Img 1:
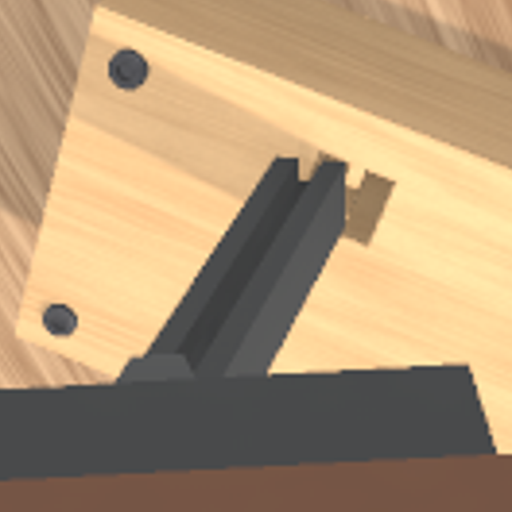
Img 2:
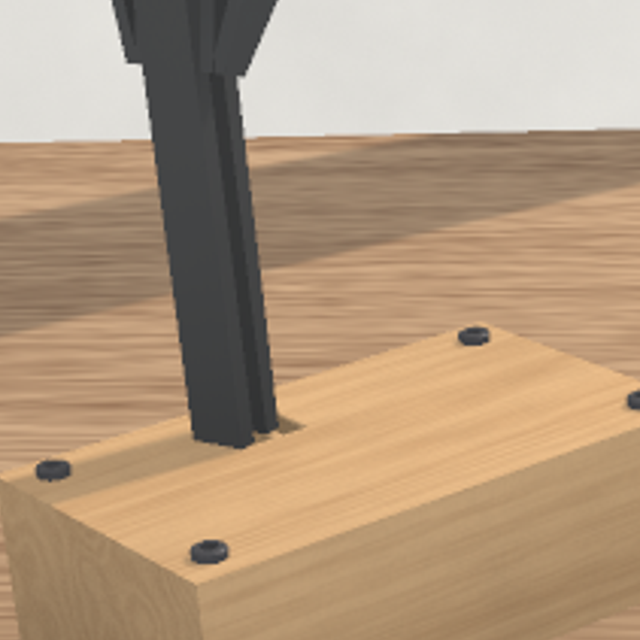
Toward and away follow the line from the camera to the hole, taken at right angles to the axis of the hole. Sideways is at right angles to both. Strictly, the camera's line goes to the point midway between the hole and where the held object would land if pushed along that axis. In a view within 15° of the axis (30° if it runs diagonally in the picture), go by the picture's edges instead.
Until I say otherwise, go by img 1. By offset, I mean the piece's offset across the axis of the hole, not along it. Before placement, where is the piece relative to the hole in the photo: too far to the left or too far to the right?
It's too far to the left.
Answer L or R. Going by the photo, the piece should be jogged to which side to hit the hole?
R
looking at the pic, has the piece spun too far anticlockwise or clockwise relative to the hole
anticlockwise
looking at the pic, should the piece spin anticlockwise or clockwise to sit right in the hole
clockwise
